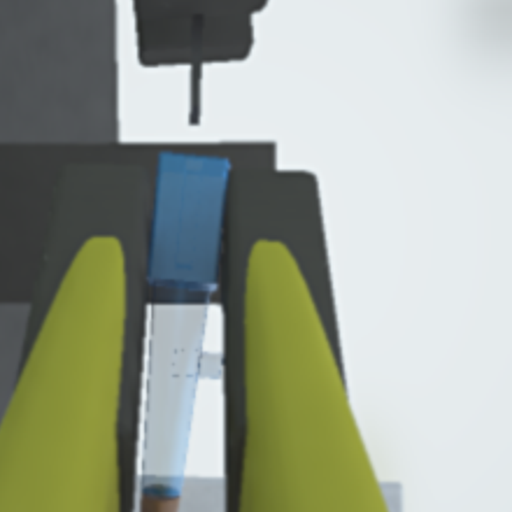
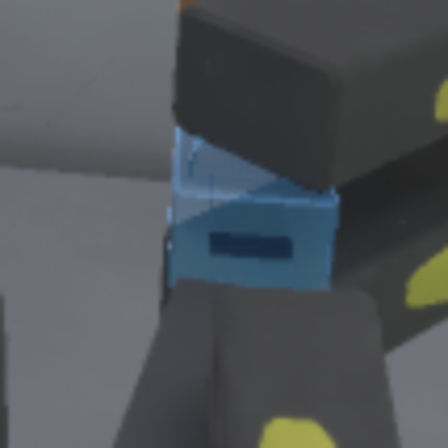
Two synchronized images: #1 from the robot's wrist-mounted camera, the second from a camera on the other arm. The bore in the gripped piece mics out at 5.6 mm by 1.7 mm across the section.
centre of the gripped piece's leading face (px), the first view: (194, 165)
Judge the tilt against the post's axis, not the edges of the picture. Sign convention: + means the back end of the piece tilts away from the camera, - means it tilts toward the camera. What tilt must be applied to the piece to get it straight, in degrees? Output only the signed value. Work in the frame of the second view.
-6
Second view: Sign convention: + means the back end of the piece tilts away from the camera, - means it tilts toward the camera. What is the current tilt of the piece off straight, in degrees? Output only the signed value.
+6
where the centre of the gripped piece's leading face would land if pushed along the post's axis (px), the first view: (195, 111)
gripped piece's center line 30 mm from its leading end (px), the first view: (164, 456)
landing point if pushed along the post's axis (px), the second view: (236, 292)
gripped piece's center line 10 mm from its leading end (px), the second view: (248, 187)
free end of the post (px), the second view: (216, 290)
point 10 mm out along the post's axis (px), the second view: (241, 218)
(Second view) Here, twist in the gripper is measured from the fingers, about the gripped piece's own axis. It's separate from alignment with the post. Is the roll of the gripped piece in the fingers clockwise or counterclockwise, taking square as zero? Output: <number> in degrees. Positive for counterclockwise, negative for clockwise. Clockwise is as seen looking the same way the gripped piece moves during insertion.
0
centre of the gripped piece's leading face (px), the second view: (251, 246)
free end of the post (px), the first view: (194, 115)
